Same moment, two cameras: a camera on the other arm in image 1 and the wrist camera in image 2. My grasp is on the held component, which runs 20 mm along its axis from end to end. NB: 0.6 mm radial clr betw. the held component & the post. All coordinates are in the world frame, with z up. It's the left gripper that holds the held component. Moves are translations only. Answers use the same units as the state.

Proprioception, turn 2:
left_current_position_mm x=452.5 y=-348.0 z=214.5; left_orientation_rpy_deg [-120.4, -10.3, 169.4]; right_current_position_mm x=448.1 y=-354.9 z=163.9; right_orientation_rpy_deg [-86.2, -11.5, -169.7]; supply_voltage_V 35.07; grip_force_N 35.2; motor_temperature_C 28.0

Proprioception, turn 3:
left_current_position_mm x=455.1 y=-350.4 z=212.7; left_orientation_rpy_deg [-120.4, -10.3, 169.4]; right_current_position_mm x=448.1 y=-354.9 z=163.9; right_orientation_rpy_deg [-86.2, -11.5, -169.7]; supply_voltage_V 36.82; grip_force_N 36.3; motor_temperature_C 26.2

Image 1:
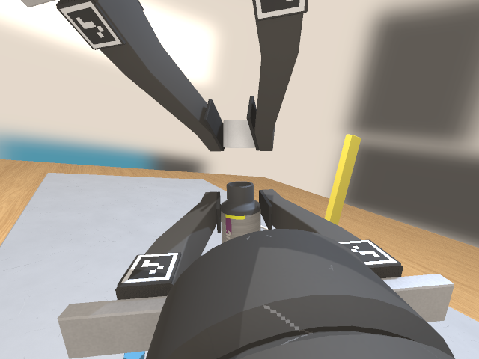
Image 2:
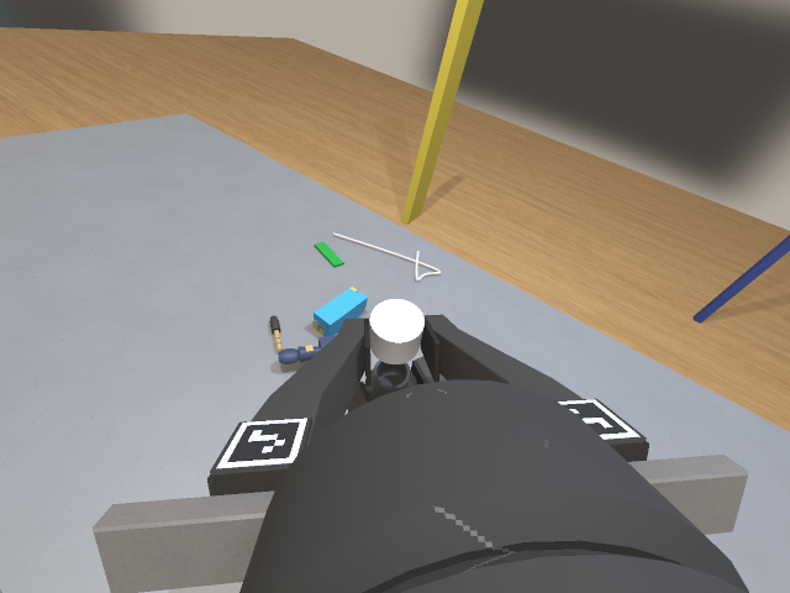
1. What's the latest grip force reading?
36.3 N
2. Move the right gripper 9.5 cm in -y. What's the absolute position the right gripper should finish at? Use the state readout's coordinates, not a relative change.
x=448.1 y=-449.9 z=163.9
